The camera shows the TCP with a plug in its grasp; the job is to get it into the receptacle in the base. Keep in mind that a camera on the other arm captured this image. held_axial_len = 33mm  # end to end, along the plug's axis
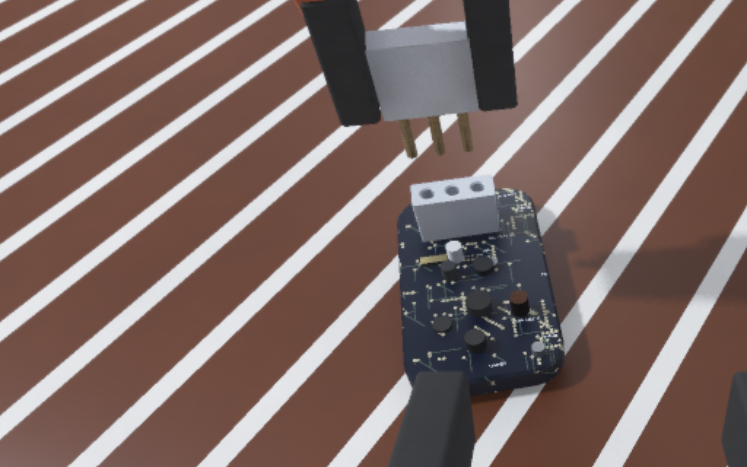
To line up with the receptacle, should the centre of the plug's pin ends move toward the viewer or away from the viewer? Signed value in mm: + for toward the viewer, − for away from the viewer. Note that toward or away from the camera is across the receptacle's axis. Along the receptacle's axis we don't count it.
-6
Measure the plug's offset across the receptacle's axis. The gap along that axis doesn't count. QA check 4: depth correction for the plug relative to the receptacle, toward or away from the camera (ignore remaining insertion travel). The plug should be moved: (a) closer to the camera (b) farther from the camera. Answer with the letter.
b
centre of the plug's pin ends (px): (440, 151)
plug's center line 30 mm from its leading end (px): (418, 48)
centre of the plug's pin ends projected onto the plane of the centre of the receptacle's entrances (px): (452, 203)
